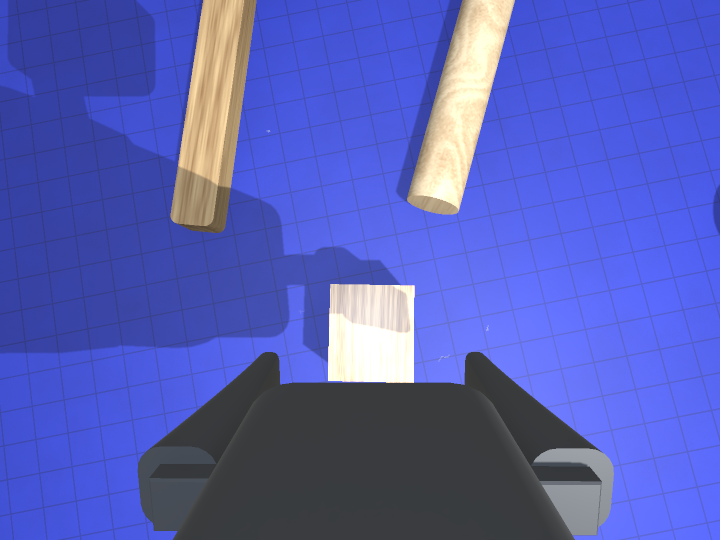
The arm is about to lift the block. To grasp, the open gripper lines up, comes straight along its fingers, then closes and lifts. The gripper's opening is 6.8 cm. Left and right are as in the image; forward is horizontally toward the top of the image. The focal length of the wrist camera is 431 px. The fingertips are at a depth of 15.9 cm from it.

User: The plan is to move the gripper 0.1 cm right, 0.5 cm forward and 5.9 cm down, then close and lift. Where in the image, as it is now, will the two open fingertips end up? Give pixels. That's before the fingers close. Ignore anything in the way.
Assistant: (306, 348) and (440, 348)

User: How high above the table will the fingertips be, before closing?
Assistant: 5.7 cm

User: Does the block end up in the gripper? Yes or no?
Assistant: No
